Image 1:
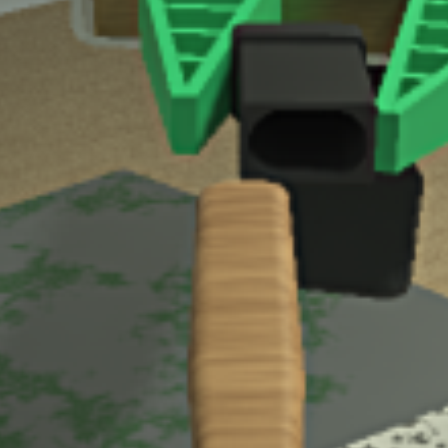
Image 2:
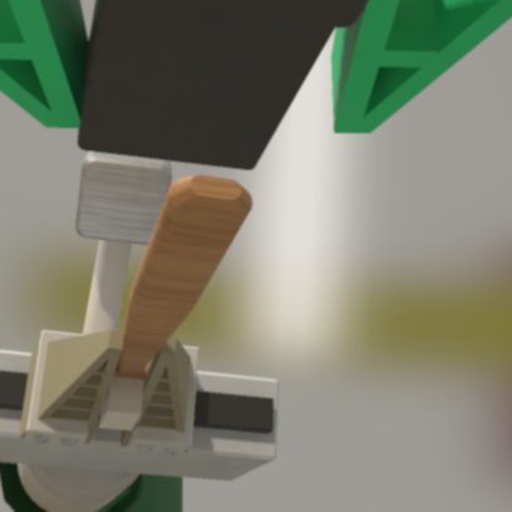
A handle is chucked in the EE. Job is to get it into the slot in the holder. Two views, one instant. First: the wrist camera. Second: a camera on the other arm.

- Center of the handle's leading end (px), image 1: (242, 191)
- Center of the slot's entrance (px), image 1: (308, 143)
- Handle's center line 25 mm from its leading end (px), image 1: (243, 264)
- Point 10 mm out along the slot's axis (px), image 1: (311, 165)
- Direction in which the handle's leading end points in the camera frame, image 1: [-0.07, -0.62, 0.78]
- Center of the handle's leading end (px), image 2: (216, 187)
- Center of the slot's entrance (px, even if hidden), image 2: (170, 110)
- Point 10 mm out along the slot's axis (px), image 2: (158, 144)
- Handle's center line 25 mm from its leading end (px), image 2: (188, 245)
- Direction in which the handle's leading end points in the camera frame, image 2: [0.24, -0.45, -0.86]
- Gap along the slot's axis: 25.4 mm
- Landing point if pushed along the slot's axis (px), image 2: (255, 110)
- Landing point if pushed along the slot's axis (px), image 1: (240, 134)

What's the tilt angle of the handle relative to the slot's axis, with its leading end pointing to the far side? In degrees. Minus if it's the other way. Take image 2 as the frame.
+1

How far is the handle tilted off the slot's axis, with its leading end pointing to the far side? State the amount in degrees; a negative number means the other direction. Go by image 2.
+1

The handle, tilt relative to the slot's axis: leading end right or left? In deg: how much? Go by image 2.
1° left

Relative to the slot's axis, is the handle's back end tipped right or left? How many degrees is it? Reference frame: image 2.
1° right

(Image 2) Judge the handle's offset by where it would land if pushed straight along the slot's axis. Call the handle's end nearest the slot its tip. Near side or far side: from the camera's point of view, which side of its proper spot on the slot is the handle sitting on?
Far side

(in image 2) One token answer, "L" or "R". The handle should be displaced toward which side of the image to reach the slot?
L

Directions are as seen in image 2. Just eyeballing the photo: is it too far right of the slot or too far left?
It's too far right.
